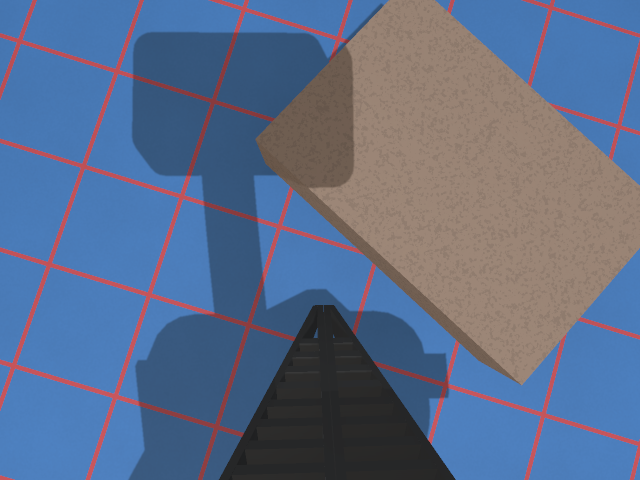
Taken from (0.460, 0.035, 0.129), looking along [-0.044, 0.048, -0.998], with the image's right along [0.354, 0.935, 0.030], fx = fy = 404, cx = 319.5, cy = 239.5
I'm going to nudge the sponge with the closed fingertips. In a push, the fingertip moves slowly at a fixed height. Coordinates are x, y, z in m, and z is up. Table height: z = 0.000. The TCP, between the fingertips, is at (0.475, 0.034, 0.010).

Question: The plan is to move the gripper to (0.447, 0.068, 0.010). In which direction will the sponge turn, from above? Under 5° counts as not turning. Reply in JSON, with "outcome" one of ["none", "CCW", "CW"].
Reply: {"outcome": "CW"}

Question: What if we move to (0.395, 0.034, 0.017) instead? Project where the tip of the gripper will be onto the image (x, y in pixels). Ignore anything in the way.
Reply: (224, 51)

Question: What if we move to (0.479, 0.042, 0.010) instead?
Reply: (353, 315)

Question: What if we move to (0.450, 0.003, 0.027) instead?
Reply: (174, 273)

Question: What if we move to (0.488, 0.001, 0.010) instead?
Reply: (229, 397)
